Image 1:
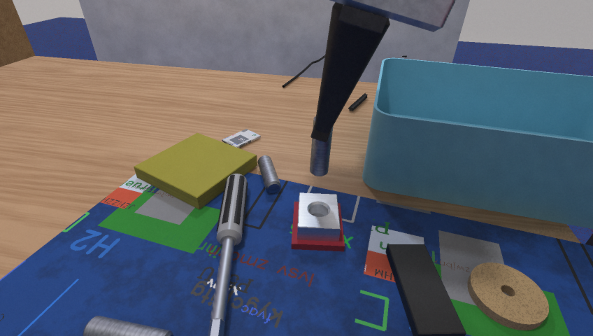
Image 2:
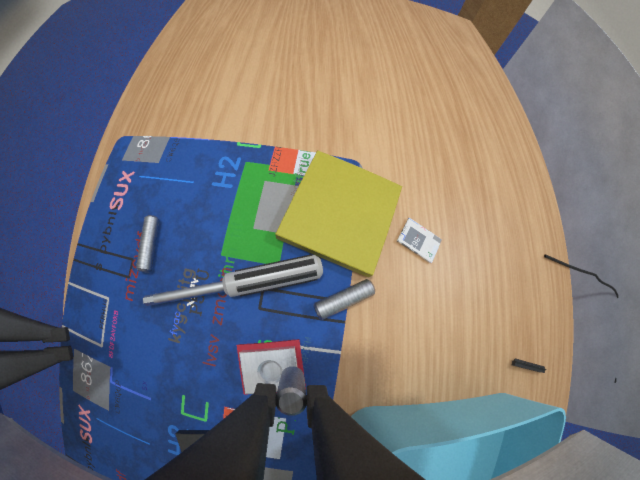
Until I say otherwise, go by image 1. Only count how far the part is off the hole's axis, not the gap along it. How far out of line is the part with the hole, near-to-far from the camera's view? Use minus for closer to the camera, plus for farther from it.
+15.3 mm

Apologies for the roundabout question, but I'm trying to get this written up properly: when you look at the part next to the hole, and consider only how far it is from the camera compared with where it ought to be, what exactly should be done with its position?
Move it closer to the camera

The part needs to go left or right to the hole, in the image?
Right
